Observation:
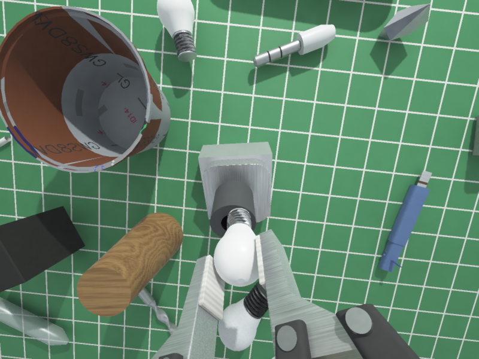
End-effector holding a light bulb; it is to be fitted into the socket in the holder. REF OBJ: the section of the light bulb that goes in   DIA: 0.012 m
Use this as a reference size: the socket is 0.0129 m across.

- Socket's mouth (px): (233, 223)
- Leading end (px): (238, 216)
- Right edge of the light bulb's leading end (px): (250, 216)
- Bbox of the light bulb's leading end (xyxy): [227, 207, 249, 224]
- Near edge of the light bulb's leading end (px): (239, 207)
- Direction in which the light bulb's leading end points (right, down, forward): [-0.02, -0.49, 0.87]
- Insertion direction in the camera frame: [0.00, -0.50, 0.86]
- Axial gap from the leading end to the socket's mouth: 0 mm
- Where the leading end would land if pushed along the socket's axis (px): (238, 215)

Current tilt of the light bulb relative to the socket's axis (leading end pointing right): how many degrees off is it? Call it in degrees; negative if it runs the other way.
-1

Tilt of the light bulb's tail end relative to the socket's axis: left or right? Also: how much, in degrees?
Right, 1°

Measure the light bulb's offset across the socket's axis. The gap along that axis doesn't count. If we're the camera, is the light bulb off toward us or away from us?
toward us

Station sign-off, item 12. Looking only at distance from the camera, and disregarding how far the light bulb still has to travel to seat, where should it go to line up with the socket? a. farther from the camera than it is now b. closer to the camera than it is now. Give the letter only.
a
